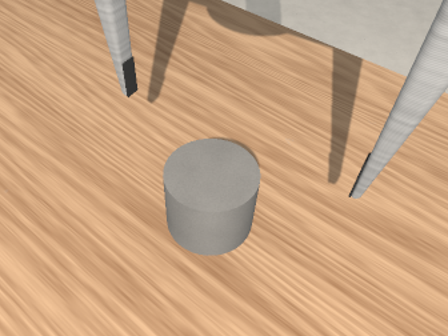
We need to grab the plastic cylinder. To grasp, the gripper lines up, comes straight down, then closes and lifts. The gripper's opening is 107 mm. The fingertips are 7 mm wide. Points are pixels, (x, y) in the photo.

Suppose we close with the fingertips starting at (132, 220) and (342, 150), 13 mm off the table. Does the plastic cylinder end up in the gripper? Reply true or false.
true
